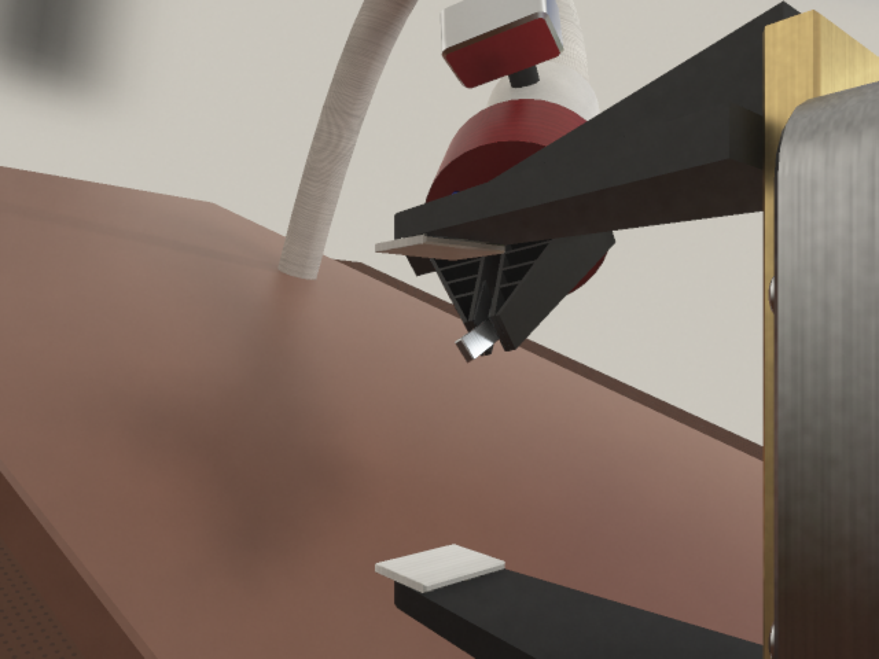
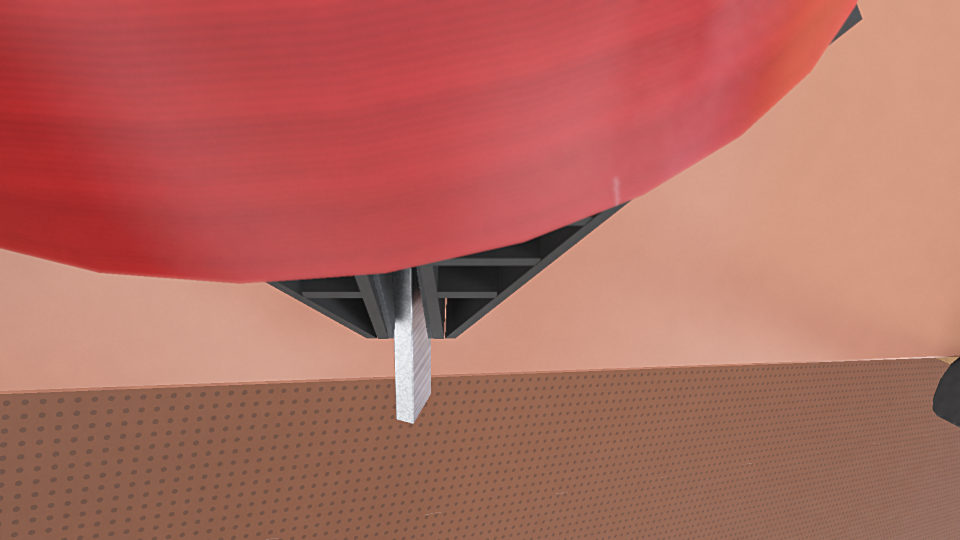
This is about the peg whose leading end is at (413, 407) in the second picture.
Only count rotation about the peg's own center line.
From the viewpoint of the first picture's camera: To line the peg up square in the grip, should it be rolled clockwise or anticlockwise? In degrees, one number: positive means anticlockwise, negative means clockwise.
-18

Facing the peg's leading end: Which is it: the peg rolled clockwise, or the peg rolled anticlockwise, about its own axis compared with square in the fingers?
anticlockwise
